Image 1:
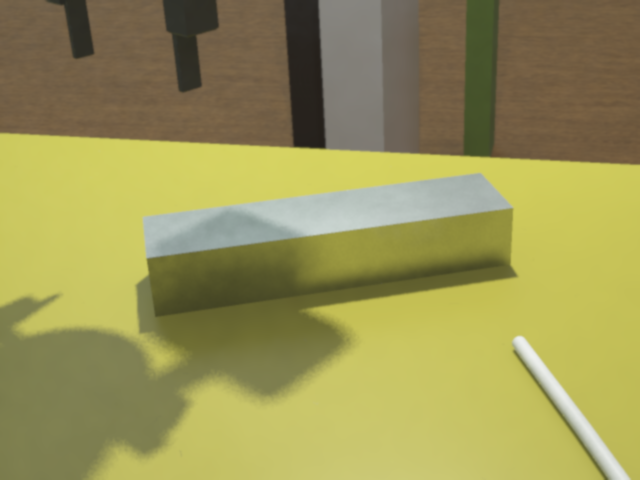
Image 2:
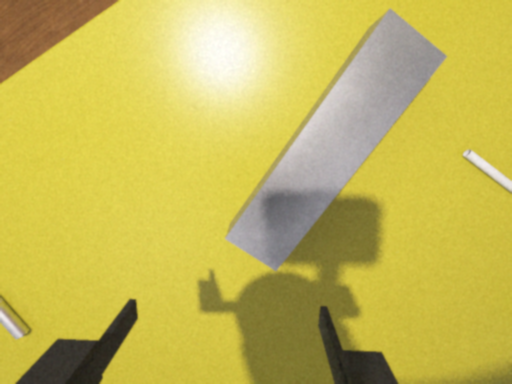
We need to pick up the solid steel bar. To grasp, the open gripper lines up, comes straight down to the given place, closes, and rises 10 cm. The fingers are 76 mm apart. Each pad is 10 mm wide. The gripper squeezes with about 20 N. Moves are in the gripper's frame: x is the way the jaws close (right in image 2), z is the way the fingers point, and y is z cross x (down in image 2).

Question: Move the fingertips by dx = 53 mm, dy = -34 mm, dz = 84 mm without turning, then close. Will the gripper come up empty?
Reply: Yes.
